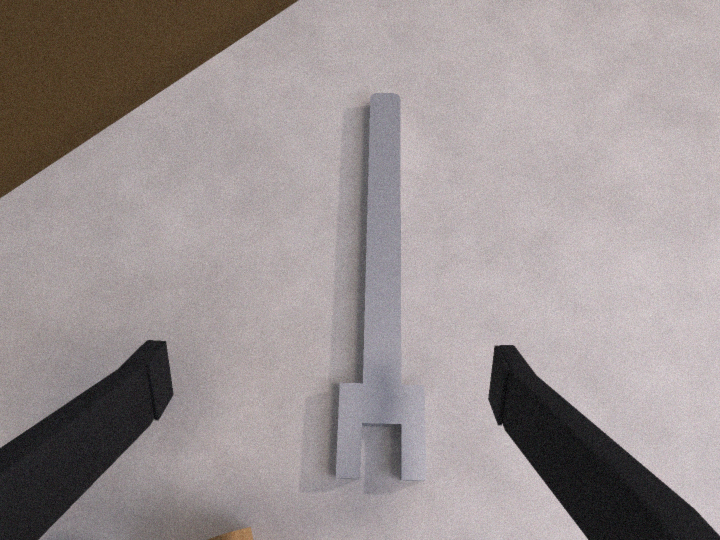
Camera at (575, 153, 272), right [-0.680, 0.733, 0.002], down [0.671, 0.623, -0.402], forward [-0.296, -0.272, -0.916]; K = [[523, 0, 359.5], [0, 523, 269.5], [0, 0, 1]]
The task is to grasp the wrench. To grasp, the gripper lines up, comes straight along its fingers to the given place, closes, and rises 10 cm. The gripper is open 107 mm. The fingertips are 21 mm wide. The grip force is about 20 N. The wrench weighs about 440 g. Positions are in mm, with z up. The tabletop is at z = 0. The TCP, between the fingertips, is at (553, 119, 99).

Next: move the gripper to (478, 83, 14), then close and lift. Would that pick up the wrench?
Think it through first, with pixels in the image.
Open fingertips: (287, 258) and (484, 260)
Their height above the table: 14 mm
Way in: clear.
The fingers overlap it by 6 mm from their tips.
Width at the pads: 18 mm
Once gripped, the pads press on it head-on.
Weight: about 440 g
Center of mass: (382, 276)
The pads can hold that.
Answer: Yes
